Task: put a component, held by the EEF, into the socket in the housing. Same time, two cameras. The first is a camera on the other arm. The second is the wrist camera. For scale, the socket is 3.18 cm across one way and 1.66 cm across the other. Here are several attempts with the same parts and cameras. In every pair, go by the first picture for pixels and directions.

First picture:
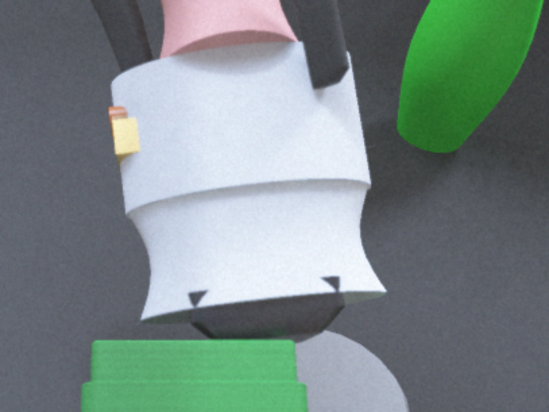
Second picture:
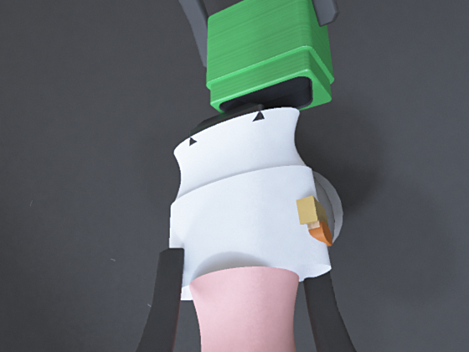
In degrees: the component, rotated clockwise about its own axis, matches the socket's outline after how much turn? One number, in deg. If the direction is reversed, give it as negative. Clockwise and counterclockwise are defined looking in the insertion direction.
-3
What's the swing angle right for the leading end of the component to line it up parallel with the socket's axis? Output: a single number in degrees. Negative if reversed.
-6

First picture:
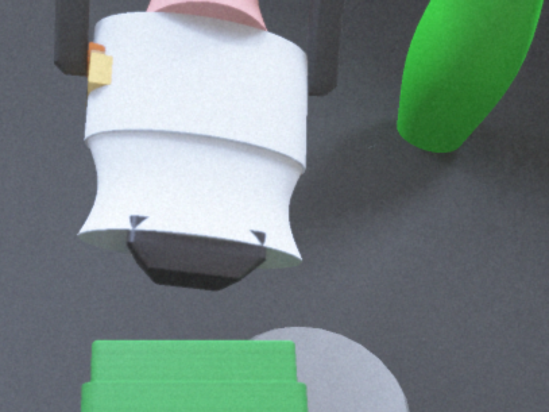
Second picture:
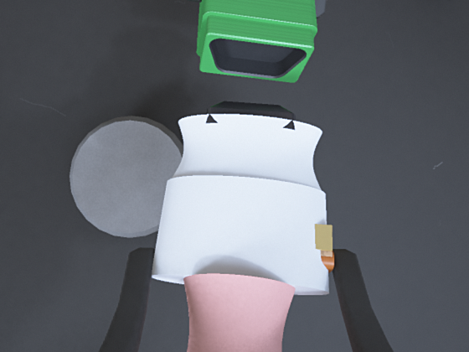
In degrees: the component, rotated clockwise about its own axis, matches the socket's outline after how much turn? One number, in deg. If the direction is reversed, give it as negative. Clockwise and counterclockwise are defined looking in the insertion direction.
10
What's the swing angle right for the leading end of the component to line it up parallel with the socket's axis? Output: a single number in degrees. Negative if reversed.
3
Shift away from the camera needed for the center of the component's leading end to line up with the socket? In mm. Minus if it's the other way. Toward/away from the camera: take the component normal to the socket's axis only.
-5.1

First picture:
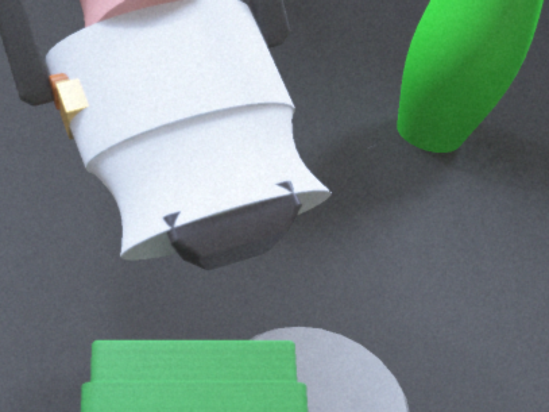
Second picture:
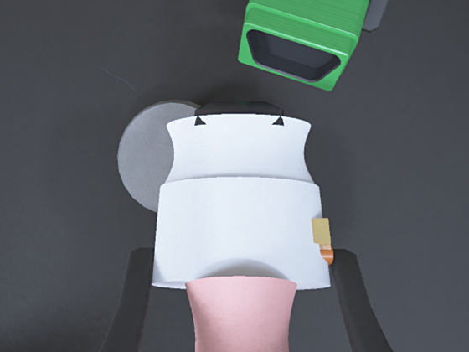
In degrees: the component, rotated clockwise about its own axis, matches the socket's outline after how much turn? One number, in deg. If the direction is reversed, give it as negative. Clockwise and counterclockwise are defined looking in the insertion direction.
4
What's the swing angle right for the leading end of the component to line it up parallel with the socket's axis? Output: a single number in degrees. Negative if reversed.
-19
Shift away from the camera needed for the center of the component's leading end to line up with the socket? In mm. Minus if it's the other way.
-5.7

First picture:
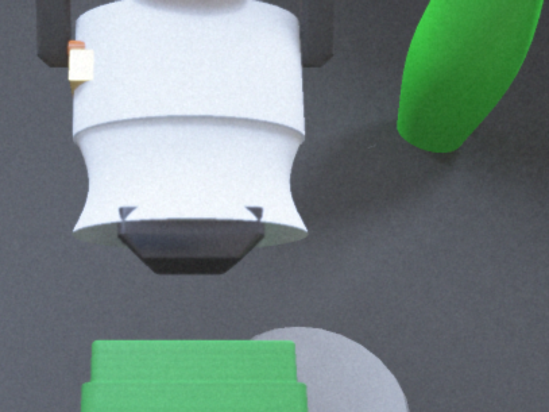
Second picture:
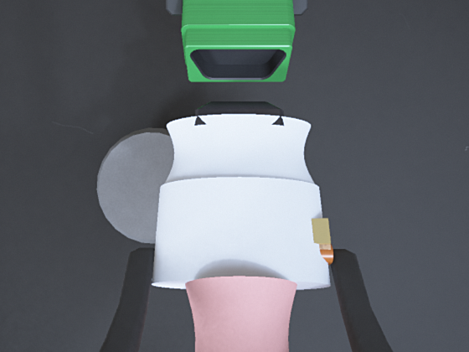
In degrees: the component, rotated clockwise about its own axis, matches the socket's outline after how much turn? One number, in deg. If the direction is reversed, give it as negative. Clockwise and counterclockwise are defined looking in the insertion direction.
0
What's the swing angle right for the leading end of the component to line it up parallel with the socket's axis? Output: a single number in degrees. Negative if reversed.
0
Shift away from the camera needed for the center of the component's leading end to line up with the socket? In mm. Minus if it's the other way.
0.0

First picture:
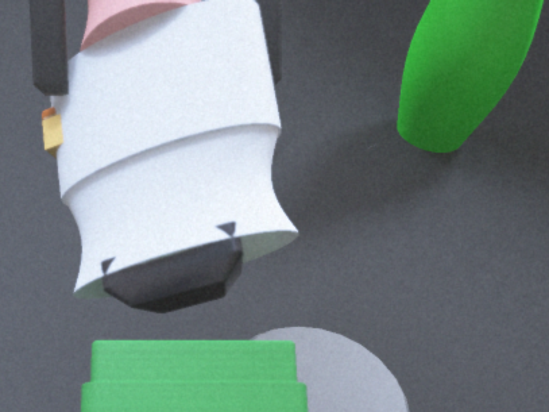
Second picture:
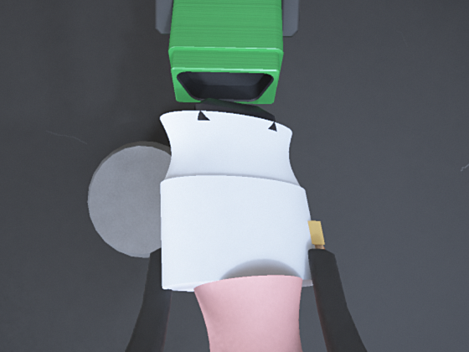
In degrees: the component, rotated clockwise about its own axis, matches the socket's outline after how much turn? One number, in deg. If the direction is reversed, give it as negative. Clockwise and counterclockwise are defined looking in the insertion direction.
-25
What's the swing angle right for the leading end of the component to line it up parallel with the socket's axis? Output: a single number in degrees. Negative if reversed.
-7
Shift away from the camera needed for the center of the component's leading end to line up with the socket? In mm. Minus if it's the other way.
2.4
